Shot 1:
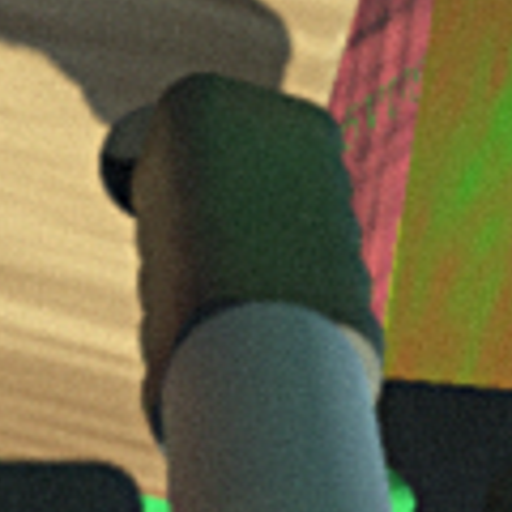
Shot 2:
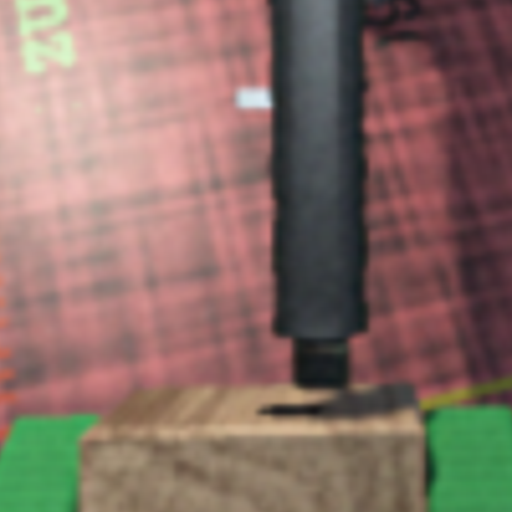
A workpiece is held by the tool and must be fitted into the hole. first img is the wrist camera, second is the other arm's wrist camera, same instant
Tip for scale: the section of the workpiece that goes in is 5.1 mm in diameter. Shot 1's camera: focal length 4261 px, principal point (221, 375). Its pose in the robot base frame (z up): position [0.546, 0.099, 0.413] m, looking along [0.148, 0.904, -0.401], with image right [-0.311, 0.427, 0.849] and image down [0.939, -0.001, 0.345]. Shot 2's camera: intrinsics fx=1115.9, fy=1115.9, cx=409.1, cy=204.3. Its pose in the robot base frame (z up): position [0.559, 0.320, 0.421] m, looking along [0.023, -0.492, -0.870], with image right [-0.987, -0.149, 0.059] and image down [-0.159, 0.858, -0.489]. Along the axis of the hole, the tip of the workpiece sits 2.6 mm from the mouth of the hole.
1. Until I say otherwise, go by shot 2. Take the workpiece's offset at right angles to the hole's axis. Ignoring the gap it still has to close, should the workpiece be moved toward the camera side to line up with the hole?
No

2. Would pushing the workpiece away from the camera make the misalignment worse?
No

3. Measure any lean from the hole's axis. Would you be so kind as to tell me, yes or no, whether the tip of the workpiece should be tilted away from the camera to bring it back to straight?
No

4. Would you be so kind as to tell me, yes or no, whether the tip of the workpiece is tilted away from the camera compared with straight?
Yes
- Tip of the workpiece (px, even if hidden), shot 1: (234, 138)
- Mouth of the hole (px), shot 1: (160, 164)
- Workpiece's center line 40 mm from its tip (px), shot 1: (268, 422)
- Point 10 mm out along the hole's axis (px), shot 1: (157, 226)
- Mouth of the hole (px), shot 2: (291, 409)
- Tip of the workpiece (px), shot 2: (322, 385)
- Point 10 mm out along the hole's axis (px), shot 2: (289, 300)
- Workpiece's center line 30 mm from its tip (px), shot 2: (318, 46)
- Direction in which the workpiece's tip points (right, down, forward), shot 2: [0.01, 1.00, 0.04]
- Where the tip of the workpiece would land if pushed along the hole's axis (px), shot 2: (322, 415)
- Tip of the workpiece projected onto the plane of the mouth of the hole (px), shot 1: (234, 123)
